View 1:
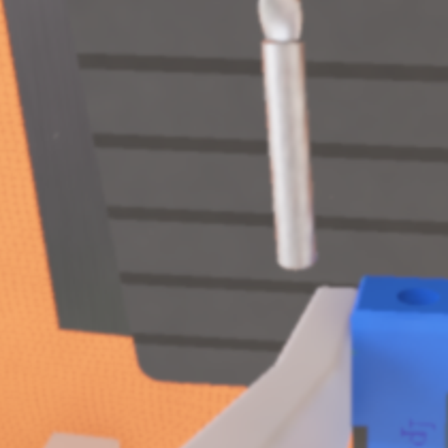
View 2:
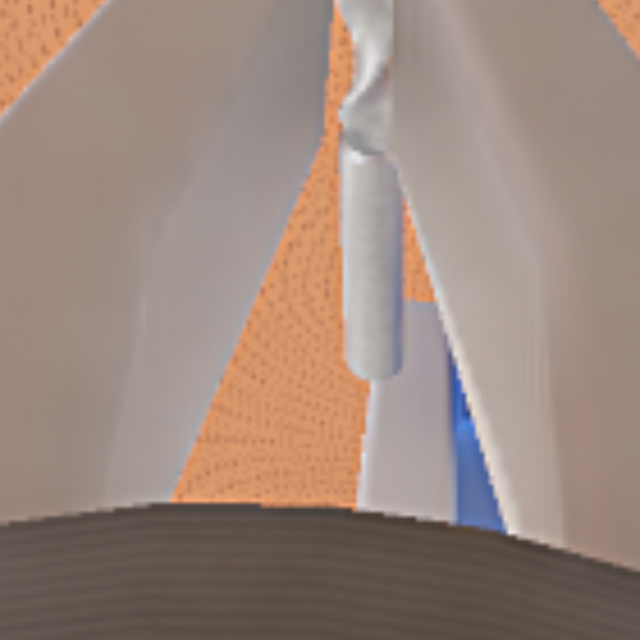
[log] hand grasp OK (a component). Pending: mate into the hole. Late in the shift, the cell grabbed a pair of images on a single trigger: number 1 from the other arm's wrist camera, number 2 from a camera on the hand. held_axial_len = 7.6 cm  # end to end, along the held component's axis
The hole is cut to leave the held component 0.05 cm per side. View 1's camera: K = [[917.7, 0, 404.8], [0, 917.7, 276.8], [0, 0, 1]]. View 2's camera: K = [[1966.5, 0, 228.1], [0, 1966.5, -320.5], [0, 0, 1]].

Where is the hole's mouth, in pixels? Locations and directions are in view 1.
(418, 296)

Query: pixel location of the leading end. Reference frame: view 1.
(297, 263)

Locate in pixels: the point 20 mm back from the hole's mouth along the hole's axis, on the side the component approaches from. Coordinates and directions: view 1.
(420, 177)

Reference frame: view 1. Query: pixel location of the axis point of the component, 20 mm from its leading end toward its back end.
(289, 137)

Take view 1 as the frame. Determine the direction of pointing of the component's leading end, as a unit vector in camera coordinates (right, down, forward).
[0.02, 0.93, 0.37]

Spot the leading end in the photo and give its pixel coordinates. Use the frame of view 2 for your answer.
(374, 358)

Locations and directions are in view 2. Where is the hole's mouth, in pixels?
(555, 368)

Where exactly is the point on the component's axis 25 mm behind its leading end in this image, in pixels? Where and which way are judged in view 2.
(372, 200)

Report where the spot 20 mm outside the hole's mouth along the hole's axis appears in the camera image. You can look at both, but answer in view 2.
(573, 254)

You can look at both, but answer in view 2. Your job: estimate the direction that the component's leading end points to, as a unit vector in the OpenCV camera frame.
[0.05, 0.79, 0.61]

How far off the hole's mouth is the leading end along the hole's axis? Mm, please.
6.7 mm

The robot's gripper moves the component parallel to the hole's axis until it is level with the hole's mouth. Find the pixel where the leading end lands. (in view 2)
(373, 395)

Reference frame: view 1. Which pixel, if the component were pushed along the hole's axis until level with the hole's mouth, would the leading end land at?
(299, 303)

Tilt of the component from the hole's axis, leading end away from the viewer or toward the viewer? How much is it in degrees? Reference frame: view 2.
1° toward

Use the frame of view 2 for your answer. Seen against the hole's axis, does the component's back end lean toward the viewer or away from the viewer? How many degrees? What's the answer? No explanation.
1° away

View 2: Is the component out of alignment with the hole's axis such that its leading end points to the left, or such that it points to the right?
right

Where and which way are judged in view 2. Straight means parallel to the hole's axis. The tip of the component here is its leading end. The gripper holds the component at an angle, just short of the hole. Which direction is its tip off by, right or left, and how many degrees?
Right, 2 degrees

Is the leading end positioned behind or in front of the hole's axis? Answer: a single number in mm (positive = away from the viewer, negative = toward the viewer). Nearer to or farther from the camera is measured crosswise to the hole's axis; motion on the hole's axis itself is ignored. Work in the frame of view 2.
-6.2

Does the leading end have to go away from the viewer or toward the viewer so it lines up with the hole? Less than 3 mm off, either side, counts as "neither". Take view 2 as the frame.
away
